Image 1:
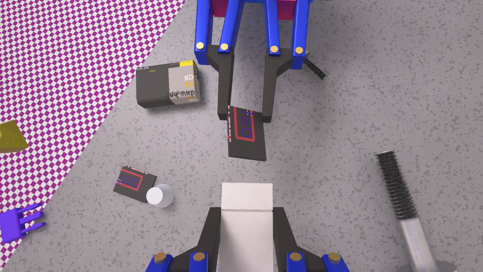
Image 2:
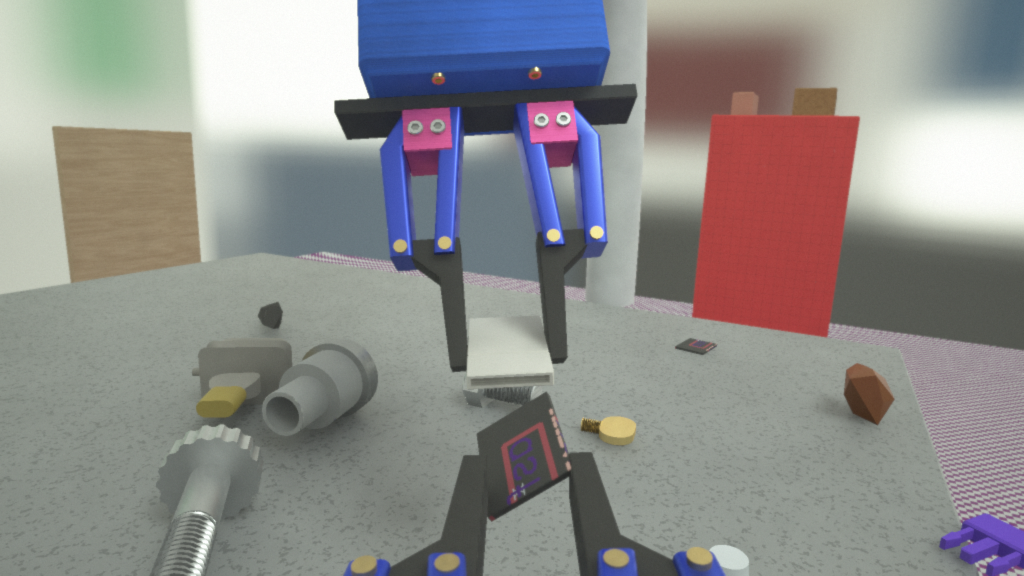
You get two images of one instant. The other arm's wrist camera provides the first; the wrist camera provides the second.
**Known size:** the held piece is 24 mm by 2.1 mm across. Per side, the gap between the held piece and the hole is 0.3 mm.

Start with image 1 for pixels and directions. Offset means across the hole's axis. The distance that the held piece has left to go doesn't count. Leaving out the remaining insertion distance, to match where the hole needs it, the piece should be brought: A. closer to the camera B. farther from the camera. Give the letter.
A

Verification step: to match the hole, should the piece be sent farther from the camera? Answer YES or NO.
NO

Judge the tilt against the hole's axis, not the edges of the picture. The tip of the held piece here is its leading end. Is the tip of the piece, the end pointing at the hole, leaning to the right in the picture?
Yes

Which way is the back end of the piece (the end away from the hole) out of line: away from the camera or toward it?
Away from the camera
